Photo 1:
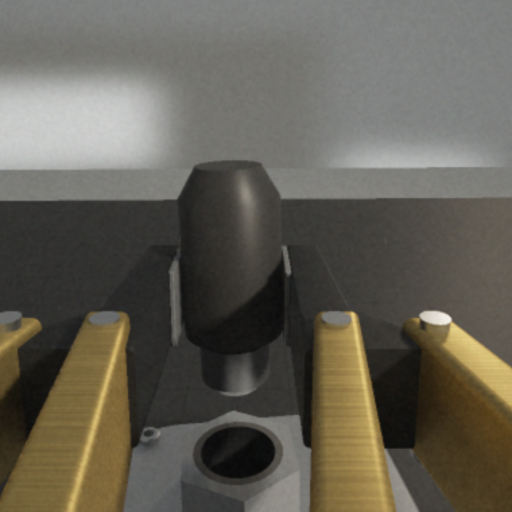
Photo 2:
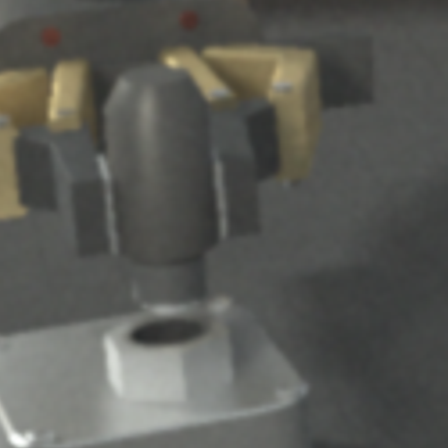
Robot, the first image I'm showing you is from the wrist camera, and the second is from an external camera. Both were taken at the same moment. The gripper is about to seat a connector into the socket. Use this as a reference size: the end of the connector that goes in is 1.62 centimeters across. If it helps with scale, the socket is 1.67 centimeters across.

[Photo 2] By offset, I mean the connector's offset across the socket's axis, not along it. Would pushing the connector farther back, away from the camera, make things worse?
No

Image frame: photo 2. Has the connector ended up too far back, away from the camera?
No

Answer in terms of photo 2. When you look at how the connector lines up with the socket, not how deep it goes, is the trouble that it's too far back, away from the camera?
No

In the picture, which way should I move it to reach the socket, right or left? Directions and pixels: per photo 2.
left

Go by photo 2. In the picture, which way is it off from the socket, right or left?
right

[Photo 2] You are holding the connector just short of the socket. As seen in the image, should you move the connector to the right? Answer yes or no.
No
